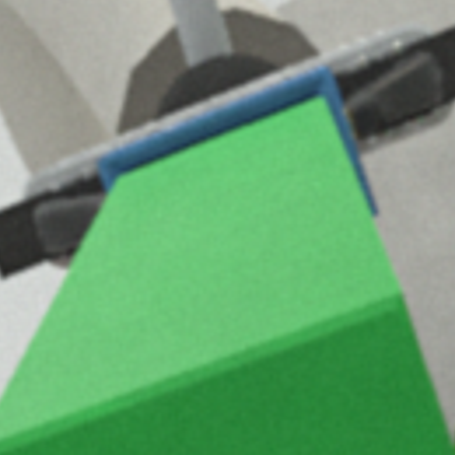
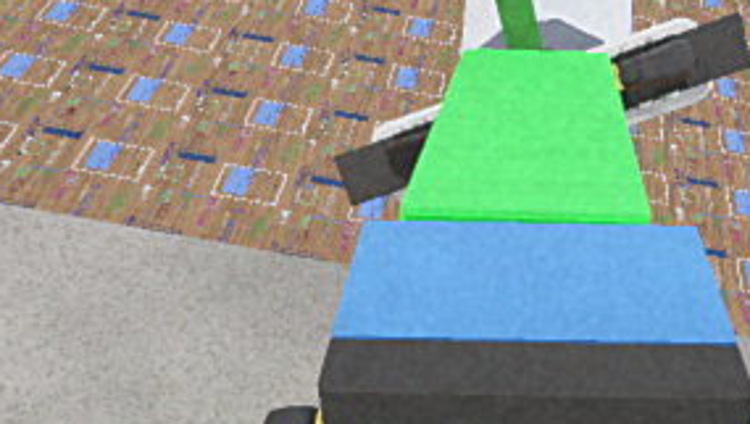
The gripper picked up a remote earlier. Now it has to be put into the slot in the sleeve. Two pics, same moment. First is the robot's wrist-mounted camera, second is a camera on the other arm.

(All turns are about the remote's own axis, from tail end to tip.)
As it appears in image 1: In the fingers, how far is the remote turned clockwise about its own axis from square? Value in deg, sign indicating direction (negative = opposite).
-20

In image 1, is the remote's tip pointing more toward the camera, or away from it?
Away

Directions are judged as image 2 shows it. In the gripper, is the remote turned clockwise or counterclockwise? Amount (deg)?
Clockwise, 20°

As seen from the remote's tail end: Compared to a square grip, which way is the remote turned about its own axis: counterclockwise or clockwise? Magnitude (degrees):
Counterclockwise, 20°
